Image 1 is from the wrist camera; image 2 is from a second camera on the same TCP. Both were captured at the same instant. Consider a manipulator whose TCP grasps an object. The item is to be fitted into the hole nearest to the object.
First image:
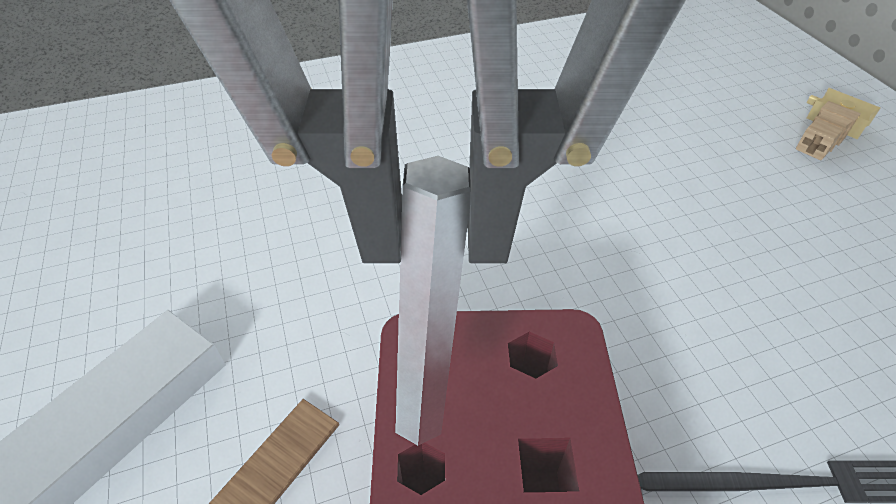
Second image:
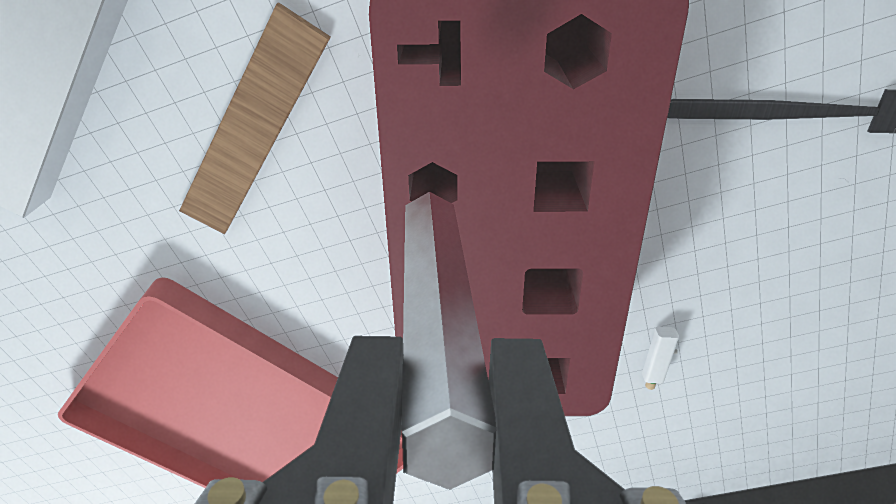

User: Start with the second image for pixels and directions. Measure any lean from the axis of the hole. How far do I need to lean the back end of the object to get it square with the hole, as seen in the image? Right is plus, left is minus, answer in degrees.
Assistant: -4°
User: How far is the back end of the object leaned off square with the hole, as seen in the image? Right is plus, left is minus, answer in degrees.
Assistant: 4°
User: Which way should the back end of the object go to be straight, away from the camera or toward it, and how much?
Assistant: Away from the camera, 7 degrees.
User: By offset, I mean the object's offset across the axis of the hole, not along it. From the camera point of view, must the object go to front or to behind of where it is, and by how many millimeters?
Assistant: To behind, 3.9 mm
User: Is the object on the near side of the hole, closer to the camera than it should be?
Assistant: Yes
